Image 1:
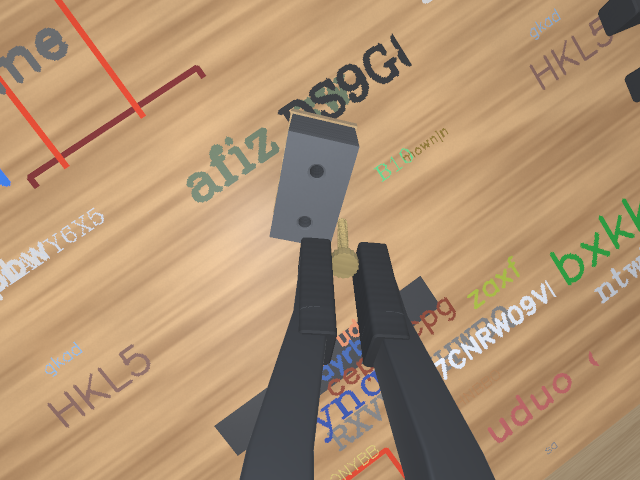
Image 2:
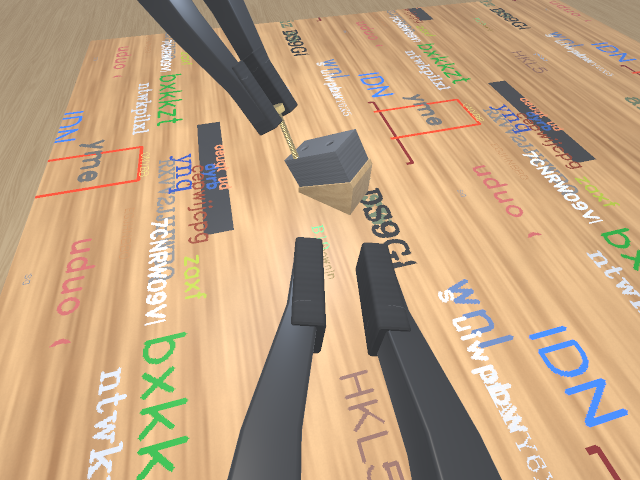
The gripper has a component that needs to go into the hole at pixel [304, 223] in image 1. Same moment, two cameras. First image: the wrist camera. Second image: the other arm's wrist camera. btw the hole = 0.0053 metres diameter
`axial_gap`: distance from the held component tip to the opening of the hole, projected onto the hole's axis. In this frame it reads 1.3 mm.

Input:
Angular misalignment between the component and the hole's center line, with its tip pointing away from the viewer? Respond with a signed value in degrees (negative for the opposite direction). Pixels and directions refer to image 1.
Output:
7

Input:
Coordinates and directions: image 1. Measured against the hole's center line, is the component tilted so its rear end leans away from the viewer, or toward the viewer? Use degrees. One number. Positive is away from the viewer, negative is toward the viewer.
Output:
-7

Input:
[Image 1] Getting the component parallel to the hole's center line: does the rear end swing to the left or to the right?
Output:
right

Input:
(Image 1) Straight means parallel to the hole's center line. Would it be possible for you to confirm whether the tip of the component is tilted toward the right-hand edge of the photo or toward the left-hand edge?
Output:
It is tilted toward the right-hand edge.

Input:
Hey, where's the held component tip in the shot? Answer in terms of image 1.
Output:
x=342, y=222

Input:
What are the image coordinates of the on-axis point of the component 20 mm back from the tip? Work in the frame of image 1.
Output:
x=343, y=246

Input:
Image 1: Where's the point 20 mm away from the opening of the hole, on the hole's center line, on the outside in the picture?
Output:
x=302, y=252

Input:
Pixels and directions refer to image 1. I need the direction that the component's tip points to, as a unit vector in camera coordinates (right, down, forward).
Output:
[0.04, -0.46, 0.89]

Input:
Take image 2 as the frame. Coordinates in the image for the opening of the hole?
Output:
x=304, y=148

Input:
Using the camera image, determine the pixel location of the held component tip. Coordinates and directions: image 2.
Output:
x=296, y=157

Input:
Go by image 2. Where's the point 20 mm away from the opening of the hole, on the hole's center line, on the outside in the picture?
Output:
x=290, y=121

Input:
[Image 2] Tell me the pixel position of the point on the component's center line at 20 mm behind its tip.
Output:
x=284, y=128

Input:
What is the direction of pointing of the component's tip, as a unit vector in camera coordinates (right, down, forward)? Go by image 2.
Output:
[0.33, 0.76, 0.56]

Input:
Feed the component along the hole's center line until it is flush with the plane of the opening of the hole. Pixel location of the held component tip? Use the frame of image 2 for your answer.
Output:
x=297, y=159

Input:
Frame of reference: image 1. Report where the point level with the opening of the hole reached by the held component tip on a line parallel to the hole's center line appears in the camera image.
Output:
x=342, y=220

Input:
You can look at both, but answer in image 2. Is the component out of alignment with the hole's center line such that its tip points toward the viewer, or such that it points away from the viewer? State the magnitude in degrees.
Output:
2° away

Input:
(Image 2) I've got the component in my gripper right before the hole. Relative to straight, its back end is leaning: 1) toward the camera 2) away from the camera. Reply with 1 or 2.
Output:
1
